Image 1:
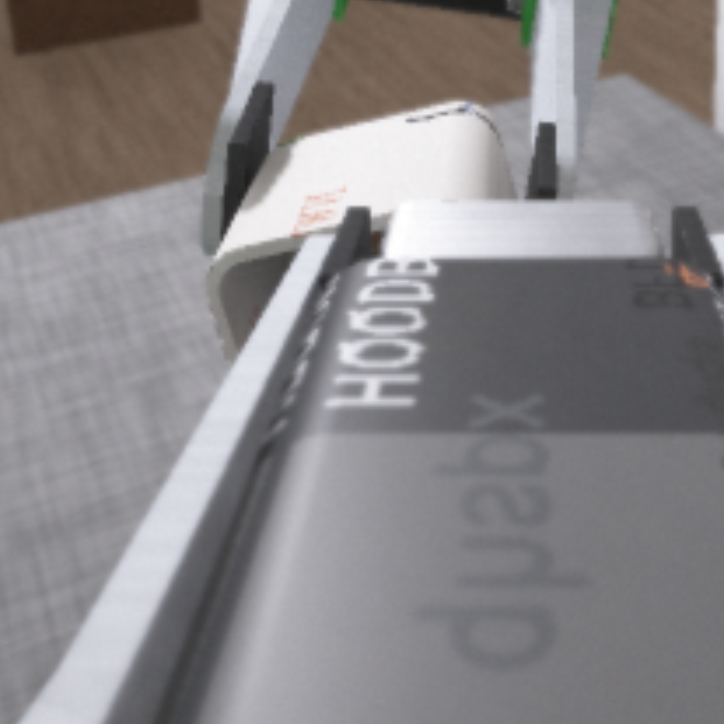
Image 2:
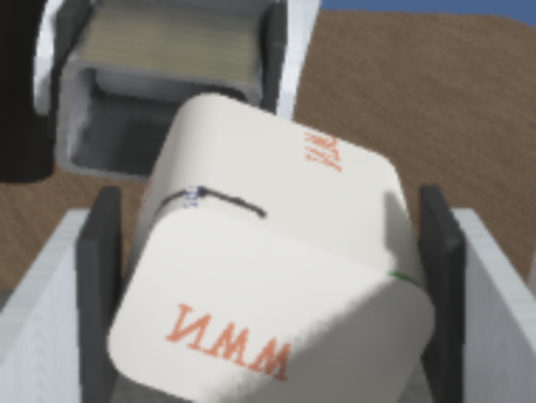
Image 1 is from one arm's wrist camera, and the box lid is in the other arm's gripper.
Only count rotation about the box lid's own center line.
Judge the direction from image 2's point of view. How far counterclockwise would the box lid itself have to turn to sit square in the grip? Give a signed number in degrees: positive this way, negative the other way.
23
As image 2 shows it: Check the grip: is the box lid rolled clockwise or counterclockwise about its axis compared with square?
Clockwise
